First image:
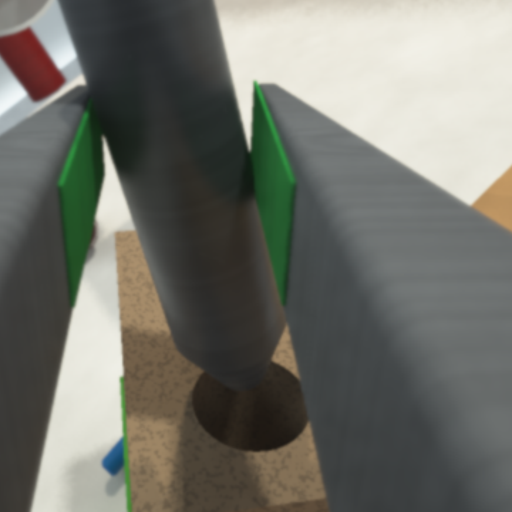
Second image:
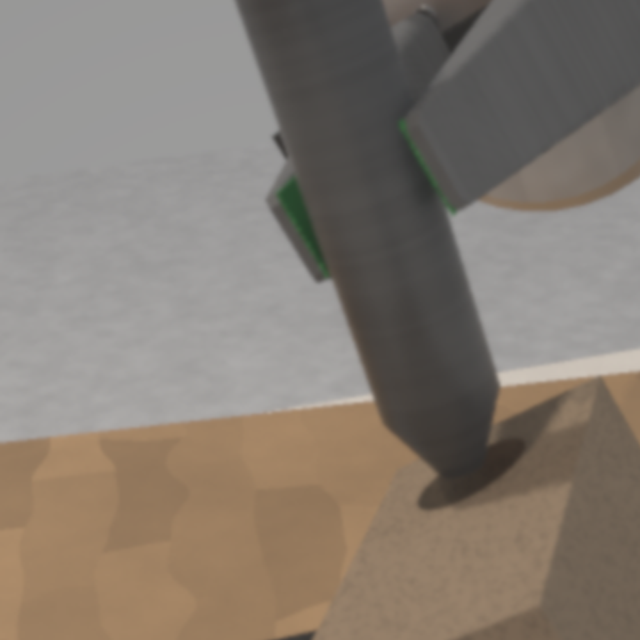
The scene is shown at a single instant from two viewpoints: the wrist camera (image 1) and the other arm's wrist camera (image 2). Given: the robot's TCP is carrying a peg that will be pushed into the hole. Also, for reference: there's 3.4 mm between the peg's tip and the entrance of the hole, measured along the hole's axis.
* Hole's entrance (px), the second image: x=471, y=473
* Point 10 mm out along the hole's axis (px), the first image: x=252, y=362
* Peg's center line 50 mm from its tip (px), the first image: x=182, y=160
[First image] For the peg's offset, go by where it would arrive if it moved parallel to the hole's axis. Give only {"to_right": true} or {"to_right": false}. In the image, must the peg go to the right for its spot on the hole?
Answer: {"to_right": true}
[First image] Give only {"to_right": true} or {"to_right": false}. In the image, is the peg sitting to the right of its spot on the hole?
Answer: {"to_right": false}
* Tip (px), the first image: x=243, y=373
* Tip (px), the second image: x=461, y=466
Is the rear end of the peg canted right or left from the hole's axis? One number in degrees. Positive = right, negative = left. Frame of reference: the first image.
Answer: -14
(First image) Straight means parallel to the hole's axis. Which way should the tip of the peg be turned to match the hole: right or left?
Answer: Left
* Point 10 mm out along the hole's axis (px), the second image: x=444, y=430
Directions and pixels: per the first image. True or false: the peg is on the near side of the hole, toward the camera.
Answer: False
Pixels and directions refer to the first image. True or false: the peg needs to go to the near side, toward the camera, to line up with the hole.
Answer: True
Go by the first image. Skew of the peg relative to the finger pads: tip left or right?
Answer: Right
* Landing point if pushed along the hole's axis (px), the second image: x=470, y=481
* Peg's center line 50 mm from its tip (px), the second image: x=379, y=215
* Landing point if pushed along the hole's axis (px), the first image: x=242, y=385
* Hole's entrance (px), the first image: x=250, y=399
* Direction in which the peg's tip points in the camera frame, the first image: [0.25, 0.88, 0.40]
